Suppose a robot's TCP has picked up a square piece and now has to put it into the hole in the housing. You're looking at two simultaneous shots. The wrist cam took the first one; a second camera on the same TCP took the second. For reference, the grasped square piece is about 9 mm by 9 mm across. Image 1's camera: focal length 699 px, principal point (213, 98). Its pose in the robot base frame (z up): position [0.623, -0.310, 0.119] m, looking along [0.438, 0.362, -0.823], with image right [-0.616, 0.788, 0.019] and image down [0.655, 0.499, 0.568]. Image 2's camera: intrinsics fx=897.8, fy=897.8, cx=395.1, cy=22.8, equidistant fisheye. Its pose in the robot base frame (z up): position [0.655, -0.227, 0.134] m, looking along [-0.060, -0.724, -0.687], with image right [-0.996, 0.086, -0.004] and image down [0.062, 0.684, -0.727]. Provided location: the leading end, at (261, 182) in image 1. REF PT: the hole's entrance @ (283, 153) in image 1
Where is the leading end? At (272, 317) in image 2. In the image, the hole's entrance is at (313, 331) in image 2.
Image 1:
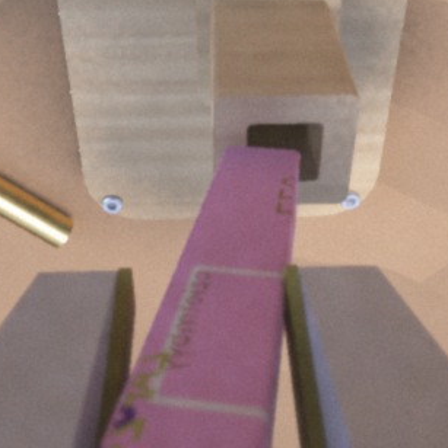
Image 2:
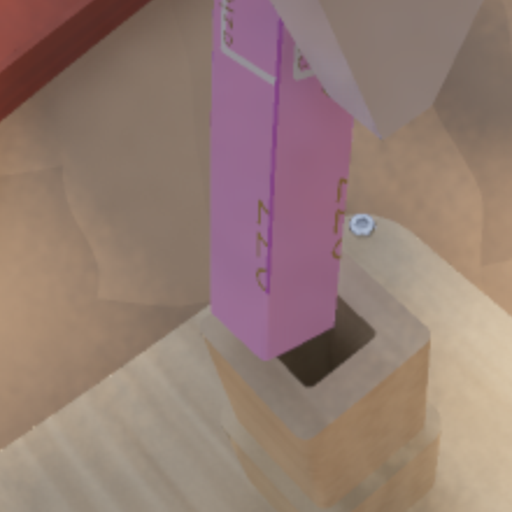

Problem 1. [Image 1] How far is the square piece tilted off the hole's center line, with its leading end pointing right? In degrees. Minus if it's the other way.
7

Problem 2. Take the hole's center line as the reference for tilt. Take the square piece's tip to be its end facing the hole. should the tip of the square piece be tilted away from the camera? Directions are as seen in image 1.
no

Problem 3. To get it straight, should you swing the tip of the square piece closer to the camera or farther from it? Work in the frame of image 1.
closer

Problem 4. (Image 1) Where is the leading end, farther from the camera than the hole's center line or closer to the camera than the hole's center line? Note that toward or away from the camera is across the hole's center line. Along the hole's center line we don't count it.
farther

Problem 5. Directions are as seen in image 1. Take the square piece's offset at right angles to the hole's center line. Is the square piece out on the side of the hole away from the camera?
Yes

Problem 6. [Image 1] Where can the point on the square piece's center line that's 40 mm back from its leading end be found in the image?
(205, 409)

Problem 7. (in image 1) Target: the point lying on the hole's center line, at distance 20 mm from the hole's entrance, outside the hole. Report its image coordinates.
(304, 281)

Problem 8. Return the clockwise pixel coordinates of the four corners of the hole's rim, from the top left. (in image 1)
(247, 124), (324, 122), (318, 181), (245, 182)

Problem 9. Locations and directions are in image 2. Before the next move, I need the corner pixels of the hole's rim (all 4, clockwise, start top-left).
(249, 328), (318, 276), (379, 333), (308, 390)

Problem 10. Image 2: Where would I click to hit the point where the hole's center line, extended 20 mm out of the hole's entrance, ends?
(294, 220)

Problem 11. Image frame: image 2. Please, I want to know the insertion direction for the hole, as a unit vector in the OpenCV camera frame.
[0.00, 0.73, 0.69]

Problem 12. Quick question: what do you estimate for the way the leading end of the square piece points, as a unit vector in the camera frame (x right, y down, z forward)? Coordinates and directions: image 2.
[-0.11, 0.91, 0.39]

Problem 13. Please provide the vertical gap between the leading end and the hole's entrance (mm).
2.3 mm

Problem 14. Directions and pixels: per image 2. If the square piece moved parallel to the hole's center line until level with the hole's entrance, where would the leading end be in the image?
(275, 328)

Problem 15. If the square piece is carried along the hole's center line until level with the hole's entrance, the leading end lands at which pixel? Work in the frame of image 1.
(259, 170)
